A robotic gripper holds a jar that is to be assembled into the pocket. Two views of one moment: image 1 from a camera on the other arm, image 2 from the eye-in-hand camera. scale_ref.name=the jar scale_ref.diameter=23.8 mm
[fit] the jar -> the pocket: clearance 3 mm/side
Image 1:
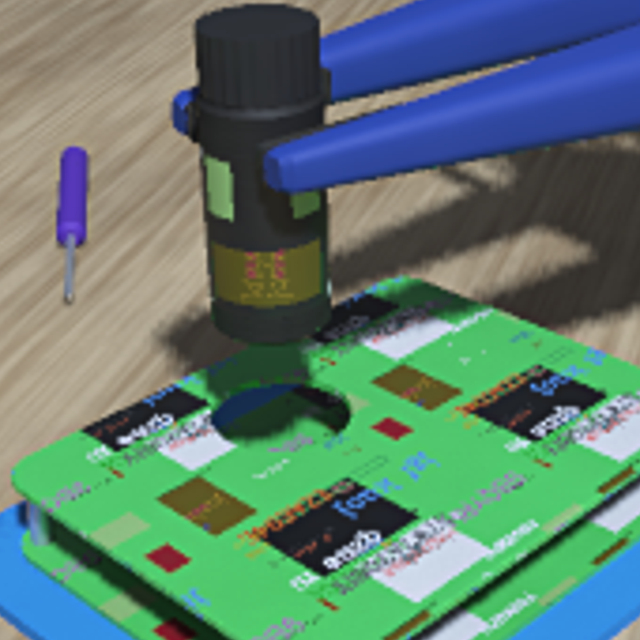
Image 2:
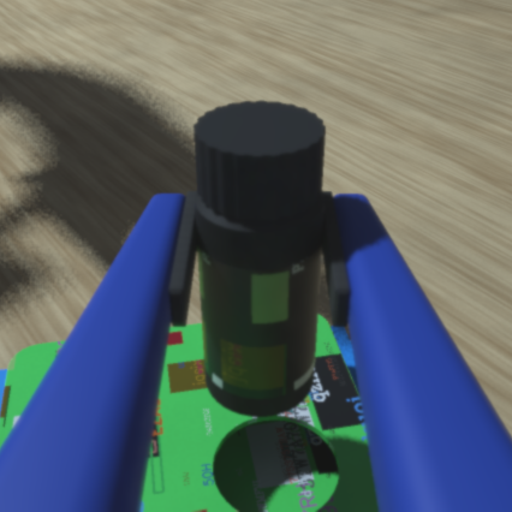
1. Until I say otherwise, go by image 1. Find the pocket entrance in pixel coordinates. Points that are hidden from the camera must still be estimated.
(281, 412)

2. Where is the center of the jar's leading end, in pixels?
(271, 322)

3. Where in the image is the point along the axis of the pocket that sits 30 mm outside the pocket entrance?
(274, 285)

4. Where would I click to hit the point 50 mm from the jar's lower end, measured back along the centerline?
(259, 82)

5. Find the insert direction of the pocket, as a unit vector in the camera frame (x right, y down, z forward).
[0.03, 0.88, 0.48]

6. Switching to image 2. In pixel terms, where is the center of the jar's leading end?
(259, 381)

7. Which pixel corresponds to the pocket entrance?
(275, 464)

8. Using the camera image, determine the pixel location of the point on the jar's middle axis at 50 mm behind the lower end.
(259, 183)

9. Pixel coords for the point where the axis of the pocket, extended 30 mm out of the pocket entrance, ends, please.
(277, 373)

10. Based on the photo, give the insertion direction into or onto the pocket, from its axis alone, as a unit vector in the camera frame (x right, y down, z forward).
[0.00, 0.84, 0.54]

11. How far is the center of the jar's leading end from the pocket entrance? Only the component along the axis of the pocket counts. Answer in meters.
0.0242 m

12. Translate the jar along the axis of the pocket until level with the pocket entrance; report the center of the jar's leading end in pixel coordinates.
(259, 452)

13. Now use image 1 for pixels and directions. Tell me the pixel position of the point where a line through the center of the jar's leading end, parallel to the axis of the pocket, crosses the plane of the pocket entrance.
(277, 425)

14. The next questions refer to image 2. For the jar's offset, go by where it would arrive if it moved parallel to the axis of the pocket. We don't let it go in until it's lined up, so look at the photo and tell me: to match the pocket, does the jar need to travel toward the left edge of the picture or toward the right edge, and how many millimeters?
Toward the right edge, 3.9 mm

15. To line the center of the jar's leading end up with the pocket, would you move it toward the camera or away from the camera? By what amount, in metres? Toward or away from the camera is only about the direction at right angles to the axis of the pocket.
Toward, 0.0033 m

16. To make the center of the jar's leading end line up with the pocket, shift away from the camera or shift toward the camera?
Toward
